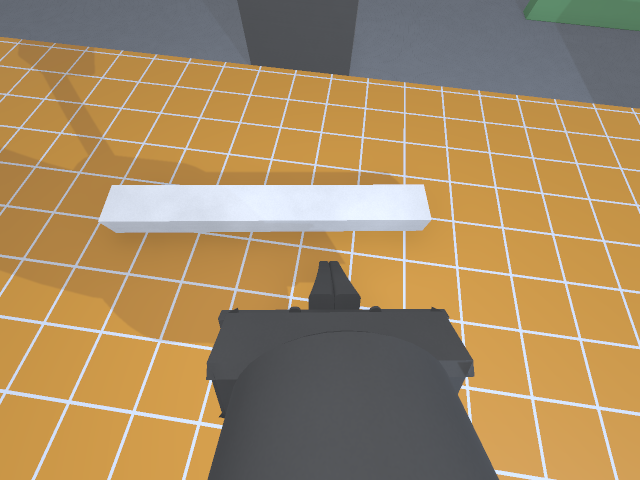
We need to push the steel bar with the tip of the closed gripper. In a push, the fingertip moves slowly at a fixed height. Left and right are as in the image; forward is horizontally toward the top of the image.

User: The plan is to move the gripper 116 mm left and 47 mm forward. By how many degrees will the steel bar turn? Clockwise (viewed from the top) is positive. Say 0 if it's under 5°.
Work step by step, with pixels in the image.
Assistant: The push goes from (328, 264) to (157, 197).
In the image, it goes mostly left.
The center of mass is at (271, 208).
The push's line passes below the center of mass.
Pushing left, below the center of mass, turns it clockwise.
Answer: 9
